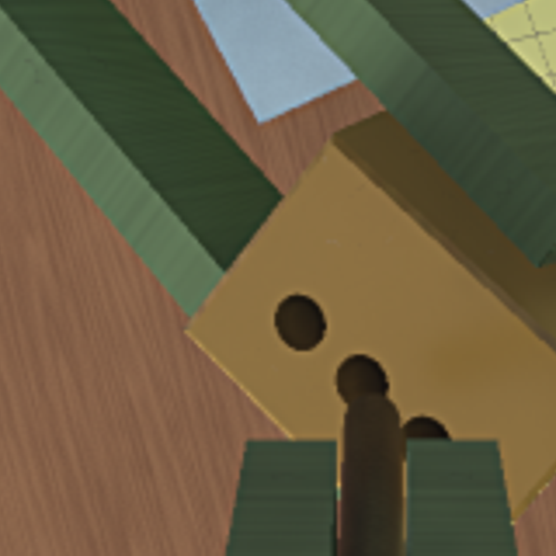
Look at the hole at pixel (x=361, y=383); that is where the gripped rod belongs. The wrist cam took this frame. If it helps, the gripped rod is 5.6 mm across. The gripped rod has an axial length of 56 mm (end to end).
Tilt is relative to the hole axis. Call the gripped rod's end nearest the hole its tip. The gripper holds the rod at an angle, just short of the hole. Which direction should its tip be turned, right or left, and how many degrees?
Right, 22 degrees
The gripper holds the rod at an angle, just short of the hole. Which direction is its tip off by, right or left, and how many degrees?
Left, 22 degrees
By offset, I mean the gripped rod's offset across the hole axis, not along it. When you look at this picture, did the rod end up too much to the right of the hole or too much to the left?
right
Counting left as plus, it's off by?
-5.1 mm
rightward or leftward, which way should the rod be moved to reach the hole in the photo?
leftward
